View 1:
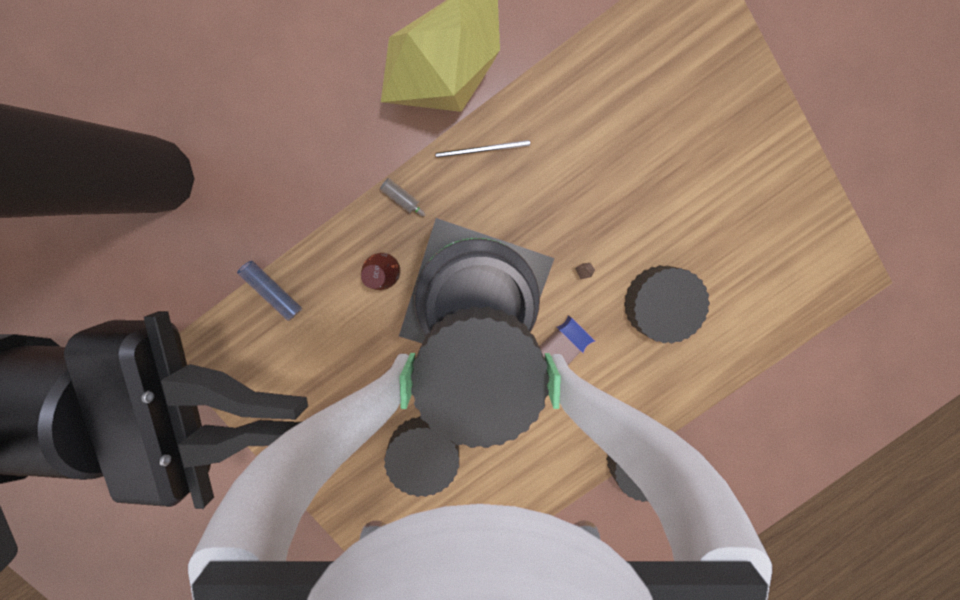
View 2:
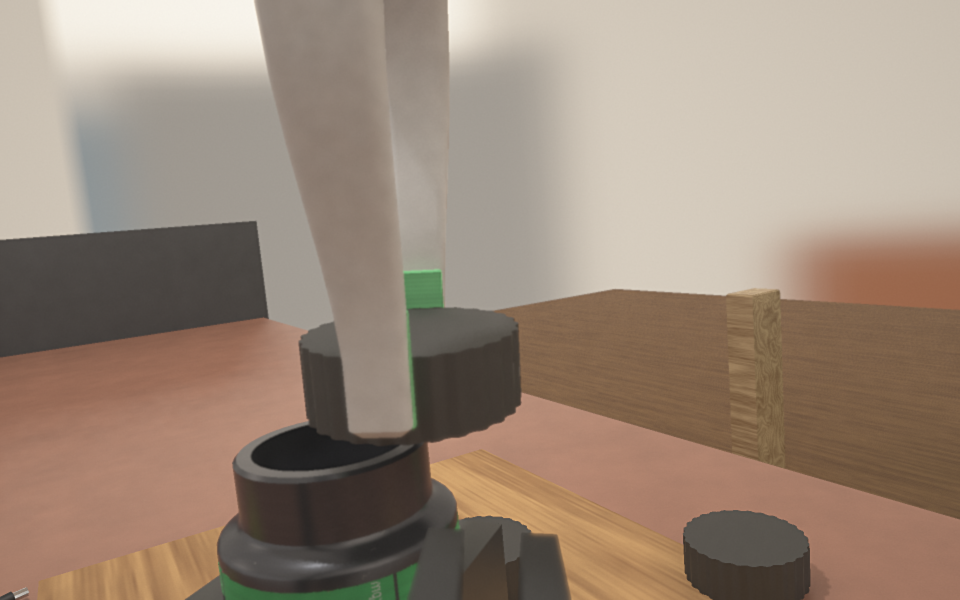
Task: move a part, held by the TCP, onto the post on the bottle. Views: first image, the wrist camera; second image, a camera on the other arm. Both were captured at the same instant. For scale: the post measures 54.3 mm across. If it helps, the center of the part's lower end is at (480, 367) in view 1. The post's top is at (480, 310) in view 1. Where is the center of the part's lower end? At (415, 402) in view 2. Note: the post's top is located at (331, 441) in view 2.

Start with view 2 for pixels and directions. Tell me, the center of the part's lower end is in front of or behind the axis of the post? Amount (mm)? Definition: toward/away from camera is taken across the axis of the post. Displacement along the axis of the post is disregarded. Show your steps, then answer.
Leading end at (415, 402), post at (331, 441)
Gap along the axis ≈ 10.0 mm
Pushed straight on, it lands at (419, 437)
Its miss has a component of 8.1 px toward the viewer
Scale that way ≈ 1.1 px/mm
Offset = 8.1 / 1.1 = 7.4 mm
Final answer: 7.4 mm in front
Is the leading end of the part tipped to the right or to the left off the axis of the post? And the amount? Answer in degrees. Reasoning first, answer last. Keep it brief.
Leading end at (415, 402)
20 mm back along its center line: (410, 333)
If it were straight, that would be at (408, 332)
The difference has a component of 1.4 px to the right
At about 3.65 px/mm, that's 1.4 / 3.65 = 0.4 mm
Its back end leans asin(0.4 / 20) = 1° that way, so its leading end points to the left
Final answer: 1° left
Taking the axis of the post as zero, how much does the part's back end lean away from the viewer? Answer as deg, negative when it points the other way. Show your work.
If it were straight, the part would be seen about 75° from end-on
It's seen about 71° from end-on
Its back end leans 75 - 71 = 4° toward the viewer, so its leading end points away from the viewer
Final answer: -4
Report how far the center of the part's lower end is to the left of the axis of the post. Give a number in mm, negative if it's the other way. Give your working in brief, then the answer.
Leading end at (415, 402), post at (331, 441)
Gap along the axis ≈ 10.0 mm
Pushed straight on, it lands at (419, 437)
Its miss has a component of 87.1 px to the right
Scale that way ≈ 3.58 px/mm
Offset = 87.1 / 3.58 = 24.3 mm
Final answer: -24.3
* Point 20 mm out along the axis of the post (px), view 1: (483, 319)
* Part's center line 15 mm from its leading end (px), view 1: (480, 379)
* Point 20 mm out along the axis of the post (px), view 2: (323, 373)
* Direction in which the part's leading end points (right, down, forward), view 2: [0.05, 0.98, 0.19]
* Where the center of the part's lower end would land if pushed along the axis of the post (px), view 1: (478, 360)
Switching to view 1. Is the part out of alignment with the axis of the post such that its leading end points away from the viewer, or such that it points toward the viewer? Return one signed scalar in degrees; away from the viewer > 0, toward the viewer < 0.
-1
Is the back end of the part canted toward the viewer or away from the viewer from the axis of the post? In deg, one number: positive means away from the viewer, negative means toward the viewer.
+1
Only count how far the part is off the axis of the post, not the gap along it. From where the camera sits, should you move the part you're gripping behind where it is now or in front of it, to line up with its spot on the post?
In front
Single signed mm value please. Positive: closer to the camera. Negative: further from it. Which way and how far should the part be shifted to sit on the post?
24.6
